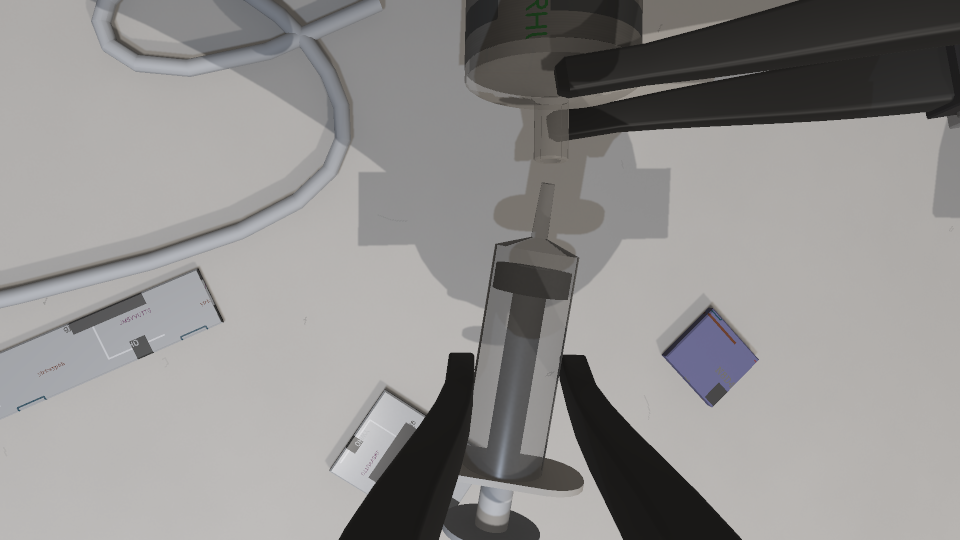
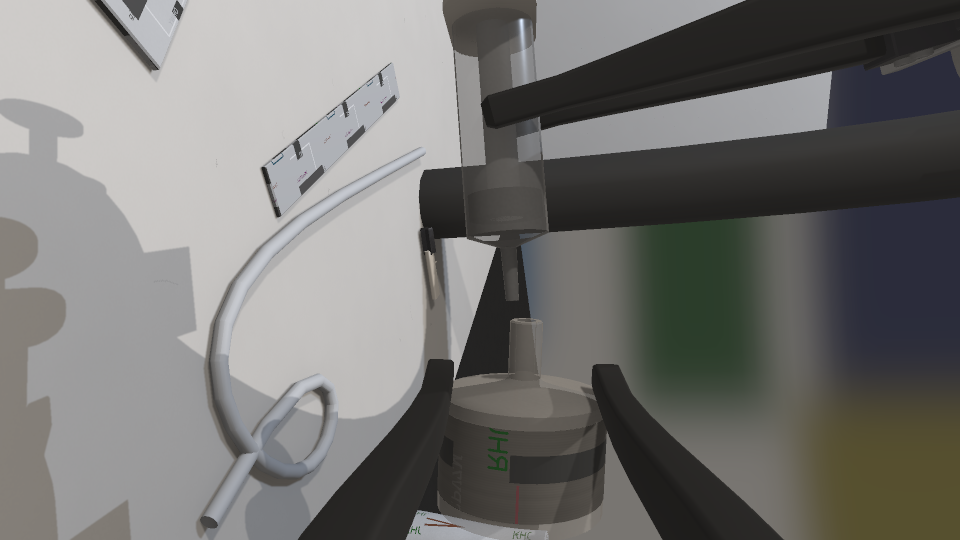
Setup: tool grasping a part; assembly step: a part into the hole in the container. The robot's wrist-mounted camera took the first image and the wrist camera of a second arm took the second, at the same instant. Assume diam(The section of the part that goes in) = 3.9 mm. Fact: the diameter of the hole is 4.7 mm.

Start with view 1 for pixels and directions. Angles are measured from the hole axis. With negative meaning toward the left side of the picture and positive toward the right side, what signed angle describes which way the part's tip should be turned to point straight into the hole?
-9°
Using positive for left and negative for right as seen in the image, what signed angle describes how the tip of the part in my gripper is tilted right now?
-9°
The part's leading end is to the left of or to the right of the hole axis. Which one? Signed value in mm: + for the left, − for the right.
+0.5
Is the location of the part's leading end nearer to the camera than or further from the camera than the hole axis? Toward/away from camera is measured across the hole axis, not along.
Further
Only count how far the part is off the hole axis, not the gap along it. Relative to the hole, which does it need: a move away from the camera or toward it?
toward
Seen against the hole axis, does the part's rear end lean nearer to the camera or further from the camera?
Further
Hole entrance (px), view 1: (550, 161)
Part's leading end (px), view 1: (548, 183)
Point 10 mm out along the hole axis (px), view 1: (550, 204)
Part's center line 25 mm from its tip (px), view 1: (530, 288)
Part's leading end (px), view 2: (512, 300)
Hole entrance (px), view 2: (526, 320)
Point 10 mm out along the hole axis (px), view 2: (528, 278)
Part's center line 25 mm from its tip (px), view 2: (504, 198)
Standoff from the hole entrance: 4.6 mm
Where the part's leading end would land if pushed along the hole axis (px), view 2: (511, 319)
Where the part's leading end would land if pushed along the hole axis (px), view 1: (548, 164)
